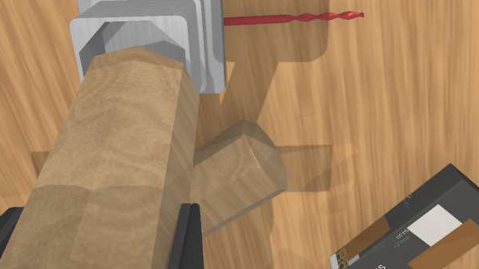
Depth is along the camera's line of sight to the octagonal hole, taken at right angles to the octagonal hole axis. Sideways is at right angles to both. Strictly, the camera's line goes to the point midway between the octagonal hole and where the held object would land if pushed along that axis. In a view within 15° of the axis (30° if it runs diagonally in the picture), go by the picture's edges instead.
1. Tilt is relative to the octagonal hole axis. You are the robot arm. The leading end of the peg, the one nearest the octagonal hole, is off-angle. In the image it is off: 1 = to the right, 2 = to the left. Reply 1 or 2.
2

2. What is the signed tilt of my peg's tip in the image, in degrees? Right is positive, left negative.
-10°

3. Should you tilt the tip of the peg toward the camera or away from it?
away

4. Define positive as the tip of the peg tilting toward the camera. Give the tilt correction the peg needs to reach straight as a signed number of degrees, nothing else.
-13

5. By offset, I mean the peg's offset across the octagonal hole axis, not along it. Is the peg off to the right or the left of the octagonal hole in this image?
The right

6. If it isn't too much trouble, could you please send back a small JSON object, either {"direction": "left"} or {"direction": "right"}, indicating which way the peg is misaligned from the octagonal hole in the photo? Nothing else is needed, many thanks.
{"direction": "right"}

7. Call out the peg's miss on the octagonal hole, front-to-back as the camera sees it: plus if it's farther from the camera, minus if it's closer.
+1.5 mm

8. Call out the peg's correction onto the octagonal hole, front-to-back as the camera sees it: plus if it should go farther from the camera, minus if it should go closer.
-1.5 mm
